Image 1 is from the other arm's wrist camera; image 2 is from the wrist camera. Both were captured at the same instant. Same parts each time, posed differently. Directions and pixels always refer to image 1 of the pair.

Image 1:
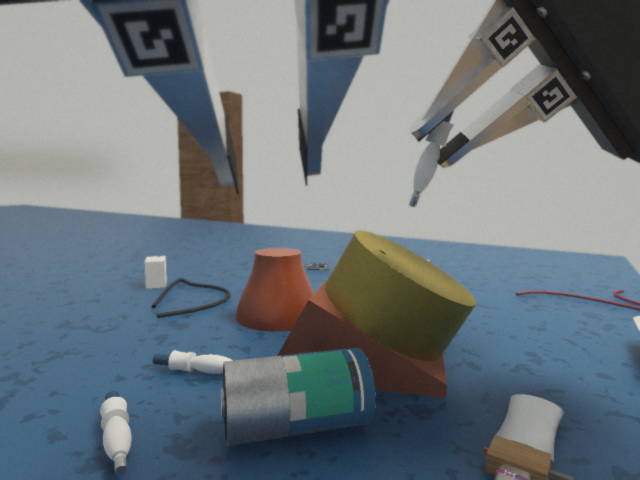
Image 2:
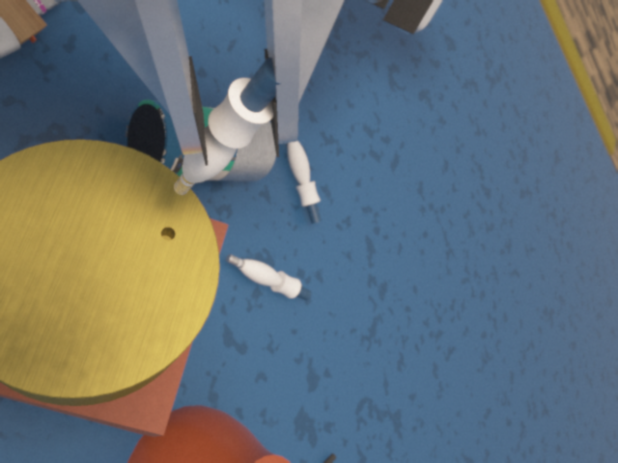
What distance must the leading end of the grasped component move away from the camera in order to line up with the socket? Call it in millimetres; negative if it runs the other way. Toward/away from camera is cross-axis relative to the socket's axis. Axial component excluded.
2.7
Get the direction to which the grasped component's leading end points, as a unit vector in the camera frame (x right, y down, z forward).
[-0.28, 0.91, 0.31]

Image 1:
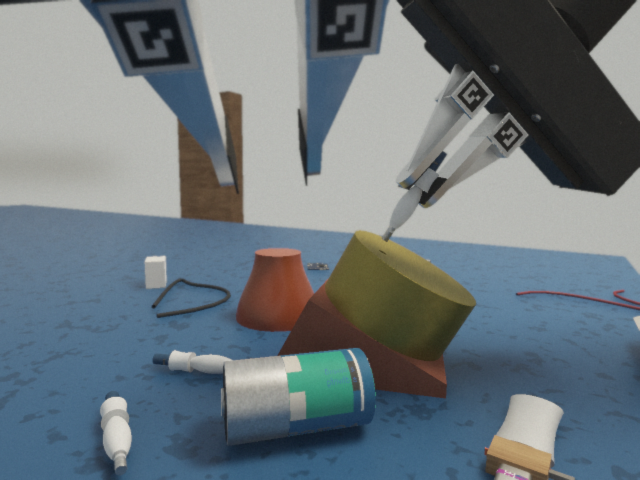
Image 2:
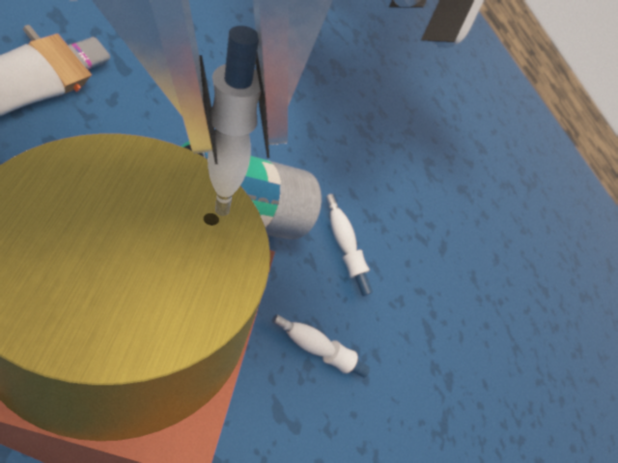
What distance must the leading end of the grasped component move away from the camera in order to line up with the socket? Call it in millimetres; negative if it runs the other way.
-0.8
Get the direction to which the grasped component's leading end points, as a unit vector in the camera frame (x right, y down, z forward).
[-0.52, 0.83, 0.19]

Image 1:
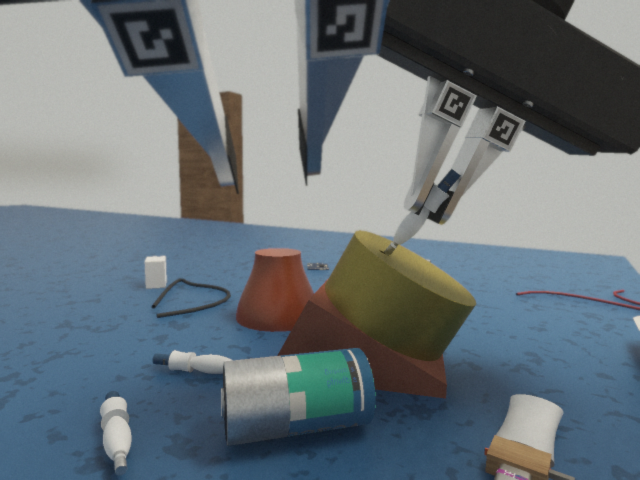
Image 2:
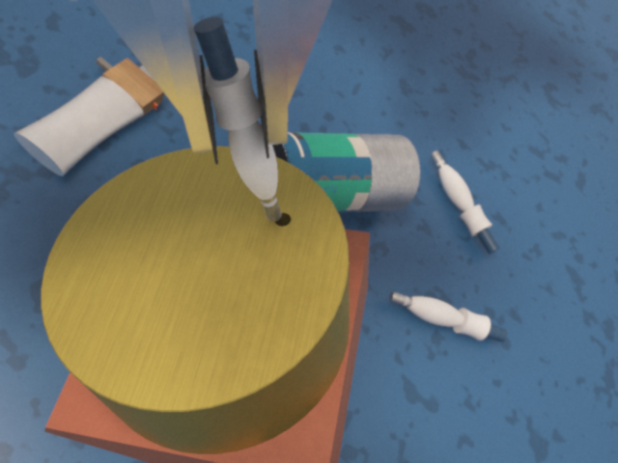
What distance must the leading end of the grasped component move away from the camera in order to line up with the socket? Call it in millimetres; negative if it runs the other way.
0.3
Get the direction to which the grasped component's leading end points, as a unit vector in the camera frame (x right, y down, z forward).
[-0.57, 0.75, 0.35]

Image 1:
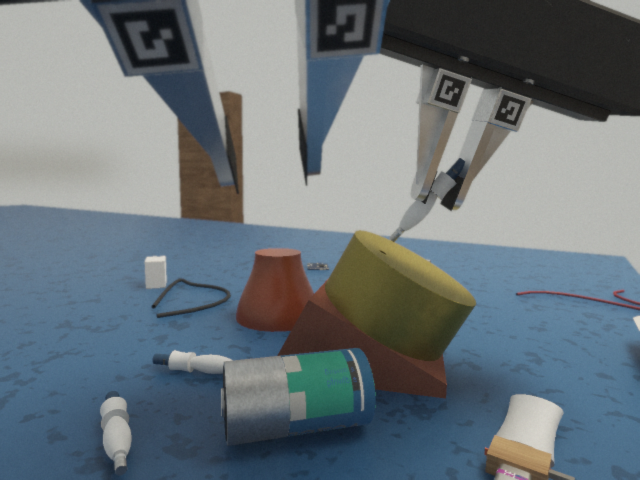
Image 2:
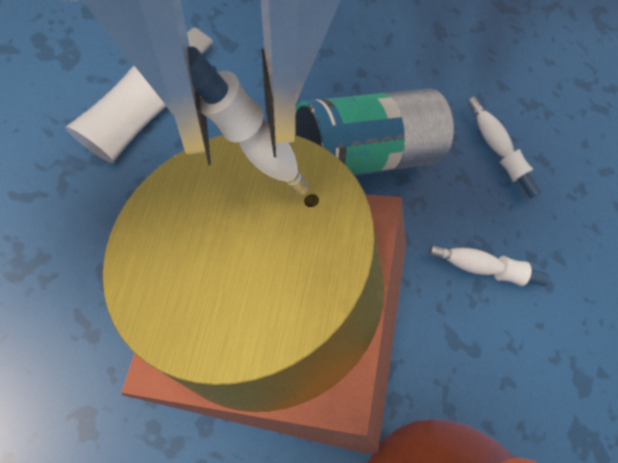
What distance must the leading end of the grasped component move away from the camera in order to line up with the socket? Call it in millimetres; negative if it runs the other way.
-0.9
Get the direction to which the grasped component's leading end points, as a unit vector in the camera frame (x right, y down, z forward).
[-0.65, 0.74, 0.17]

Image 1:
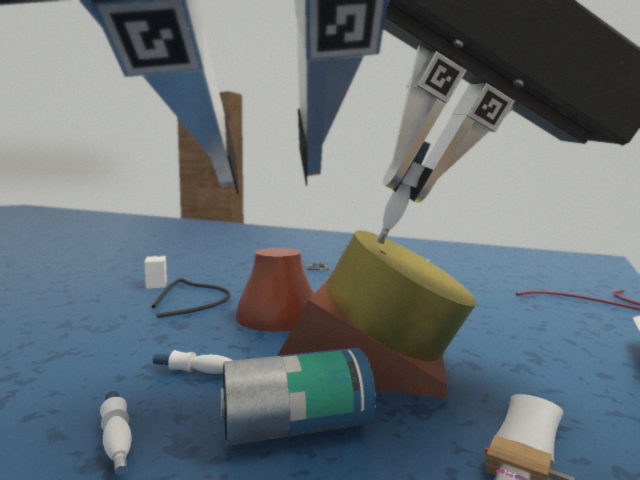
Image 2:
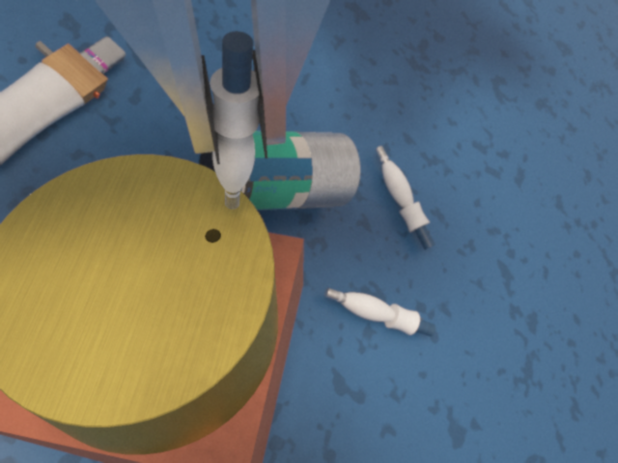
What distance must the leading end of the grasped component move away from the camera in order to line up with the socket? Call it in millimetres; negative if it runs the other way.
8.1
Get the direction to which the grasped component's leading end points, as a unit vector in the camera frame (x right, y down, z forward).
[-0.36, 0.90, 0.26]

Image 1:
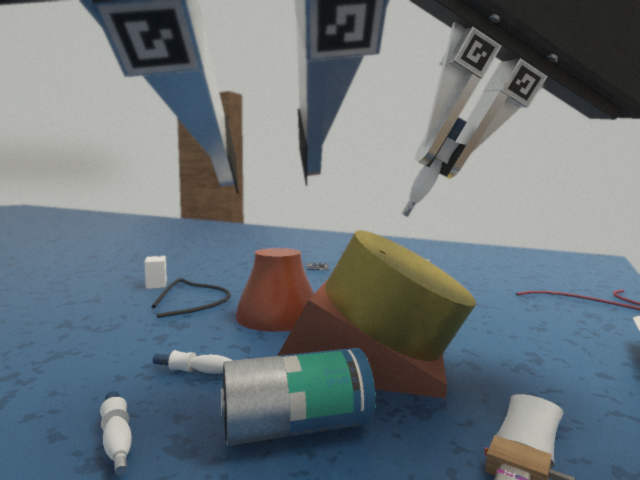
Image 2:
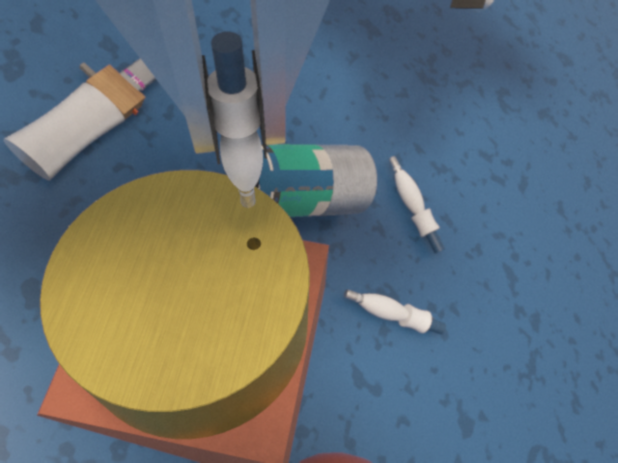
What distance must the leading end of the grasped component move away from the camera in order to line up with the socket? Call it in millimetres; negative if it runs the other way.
0.0
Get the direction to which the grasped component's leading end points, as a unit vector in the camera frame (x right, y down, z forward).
[-0.47, 0.85, 0.24]
